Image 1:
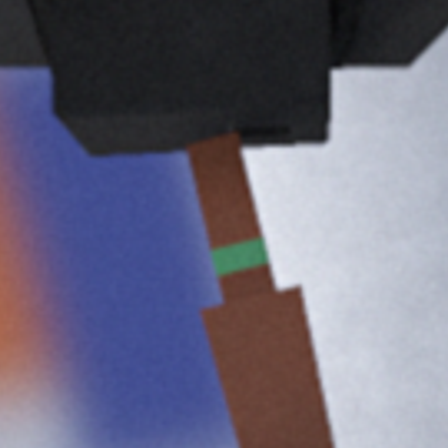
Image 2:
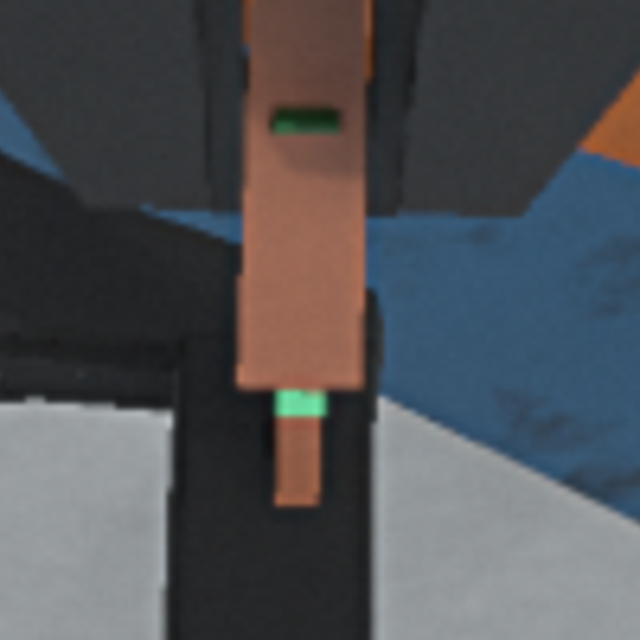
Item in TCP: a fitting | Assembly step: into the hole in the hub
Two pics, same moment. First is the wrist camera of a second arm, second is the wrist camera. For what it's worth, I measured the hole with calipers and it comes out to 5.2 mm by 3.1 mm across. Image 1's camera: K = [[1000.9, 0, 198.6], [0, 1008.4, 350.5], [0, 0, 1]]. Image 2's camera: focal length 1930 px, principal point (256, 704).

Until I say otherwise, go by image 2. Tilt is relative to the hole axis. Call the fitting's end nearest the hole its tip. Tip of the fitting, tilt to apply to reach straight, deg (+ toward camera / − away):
-11°
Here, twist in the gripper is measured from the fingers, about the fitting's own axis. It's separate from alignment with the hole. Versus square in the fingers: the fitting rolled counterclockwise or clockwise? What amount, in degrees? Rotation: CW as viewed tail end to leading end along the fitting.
0°
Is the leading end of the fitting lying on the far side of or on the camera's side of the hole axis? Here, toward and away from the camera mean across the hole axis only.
Camera's side
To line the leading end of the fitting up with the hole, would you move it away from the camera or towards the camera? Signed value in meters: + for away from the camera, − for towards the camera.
0.0040
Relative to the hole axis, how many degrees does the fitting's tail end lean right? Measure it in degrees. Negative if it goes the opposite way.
-8
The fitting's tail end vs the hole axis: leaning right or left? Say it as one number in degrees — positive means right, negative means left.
-8
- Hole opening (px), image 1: (260, 132)
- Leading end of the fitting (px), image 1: (212, 144)
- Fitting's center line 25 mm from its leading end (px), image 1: (280, 419)
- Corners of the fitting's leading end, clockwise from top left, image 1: (185, 145), (237, 131), (239, 142), (188, 156)
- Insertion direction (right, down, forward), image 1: [-0.02, -1.00, 0.07]
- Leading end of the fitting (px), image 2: (298, 477)
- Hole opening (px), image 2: (290, 420)
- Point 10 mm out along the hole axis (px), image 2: (307, 352)
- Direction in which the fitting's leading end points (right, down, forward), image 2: [0.01, 0.47, 0.88]
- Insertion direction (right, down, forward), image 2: [-0.09, 0.27, 0.96]
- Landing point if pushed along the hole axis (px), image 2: (296, 481)
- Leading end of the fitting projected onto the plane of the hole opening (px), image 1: (212, 136)
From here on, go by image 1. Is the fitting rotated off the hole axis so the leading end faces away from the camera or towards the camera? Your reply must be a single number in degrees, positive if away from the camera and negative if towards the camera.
6
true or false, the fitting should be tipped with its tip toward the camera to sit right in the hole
true
